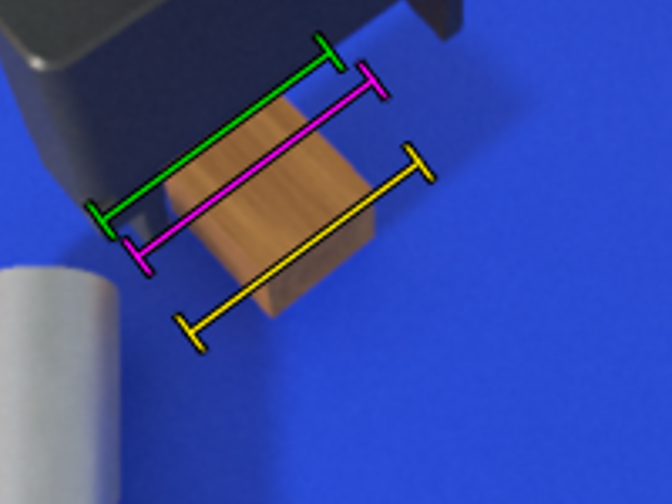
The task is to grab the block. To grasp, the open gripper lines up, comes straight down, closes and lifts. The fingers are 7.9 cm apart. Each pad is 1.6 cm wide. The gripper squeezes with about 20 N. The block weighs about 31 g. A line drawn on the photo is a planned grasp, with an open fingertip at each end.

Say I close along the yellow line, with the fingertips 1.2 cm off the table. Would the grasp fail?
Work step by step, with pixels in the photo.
Open fingertips: [190, 332] and [419, 162]
Way in: clear.
The fingers overlap it by 2.0 cm from their tips.
Width at the pads: 3.6 cm
Once gripped, the pads press on it head-on.
Weight: about 31 g
Center of mass: [269, 199], 1.8 cm horizontally from the middle of where it's gripped
The pads can hold that.
Answer: No.
